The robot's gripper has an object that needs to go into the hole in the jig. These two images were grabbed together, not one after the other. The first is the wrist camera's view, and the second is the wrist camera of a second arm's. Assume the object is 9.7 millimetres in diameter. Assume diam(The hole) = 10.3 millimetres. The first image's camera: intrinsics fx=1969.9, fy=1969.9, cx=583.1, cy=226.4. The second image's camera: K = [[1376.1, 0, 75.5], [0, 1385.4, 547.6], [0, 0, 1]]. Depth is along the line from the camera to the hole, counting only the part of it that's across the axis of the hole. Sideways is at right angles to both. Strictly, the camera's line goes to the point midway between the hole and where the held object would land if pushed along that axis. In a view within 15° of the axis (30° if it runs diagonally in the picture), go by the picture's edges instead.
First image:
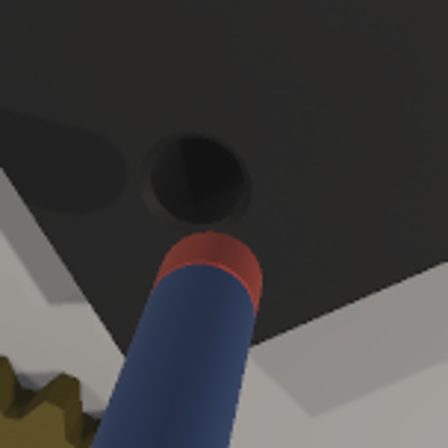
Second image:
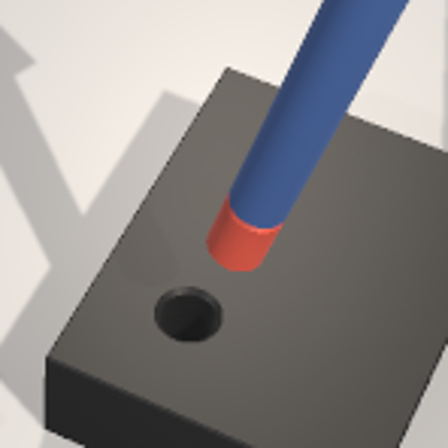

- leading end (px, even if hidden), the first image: (211, 277)
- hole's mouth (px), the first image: (195, 184)
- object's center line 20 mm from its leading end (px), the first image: (192, 344)
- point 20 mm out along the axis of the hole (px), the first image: (150, 262)
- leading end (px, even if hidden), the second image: (233, 250)
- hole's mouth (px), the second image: (188, 314)
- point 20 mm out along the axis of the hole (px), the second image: (200, 241)
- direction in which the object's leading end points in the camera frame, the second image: [-0.22, 0.42, 0.88]
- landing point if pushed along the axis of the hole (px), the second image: (216, 339)
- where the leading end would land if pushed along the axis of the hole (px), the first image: (259, 180)
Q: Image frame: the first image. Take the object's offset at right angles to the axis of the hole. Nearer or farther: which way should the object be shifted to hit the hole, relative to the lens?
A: Farther
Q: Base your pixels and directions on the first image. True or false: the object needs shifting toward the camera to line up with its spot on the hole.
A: False
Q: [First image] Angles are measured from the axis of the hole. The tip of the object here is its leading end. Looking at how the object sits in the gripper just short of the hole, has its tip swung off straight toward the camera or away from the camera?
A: Its tip has swung 11° away from the camera.
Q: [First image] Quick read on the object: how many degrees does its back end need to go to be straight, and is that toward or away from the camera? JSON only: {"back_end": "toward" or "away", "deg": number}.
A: {"back_end": "away", "deg": 11}
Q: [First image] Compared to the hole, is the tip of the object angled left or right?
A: Left.
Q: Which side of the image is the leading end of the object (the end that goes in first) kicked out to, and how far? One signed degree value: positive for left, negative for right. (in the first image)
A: 3°
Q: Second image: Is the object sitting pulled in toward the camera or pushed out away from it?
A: Pulled in toward the camera, 4.3 mm.
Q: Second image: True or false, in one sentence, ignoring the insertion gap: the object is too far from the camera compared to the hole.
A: False, it is not too far from the camera.
